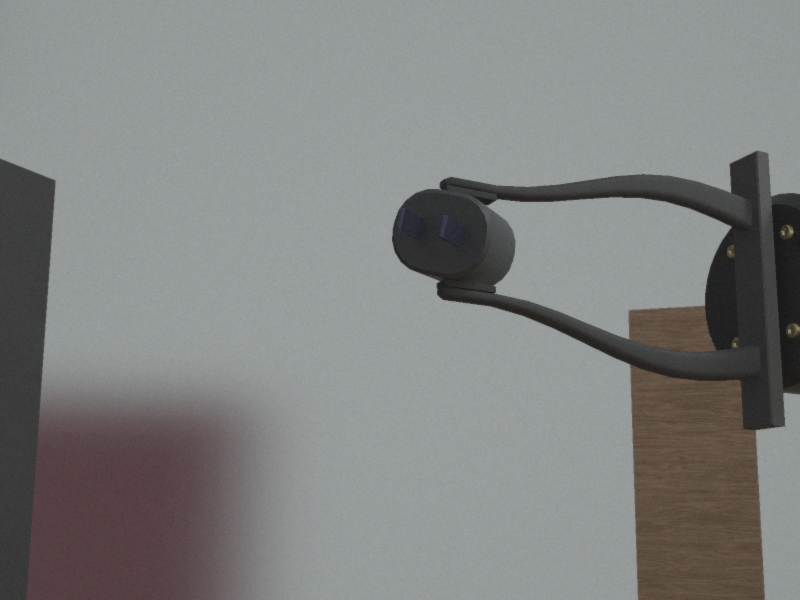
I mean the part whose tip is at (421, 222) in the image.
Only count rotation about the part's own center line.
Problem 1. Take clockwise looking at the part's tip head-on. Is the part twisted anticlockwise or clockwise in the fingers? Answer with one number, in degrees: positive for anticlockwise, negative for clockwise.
-14
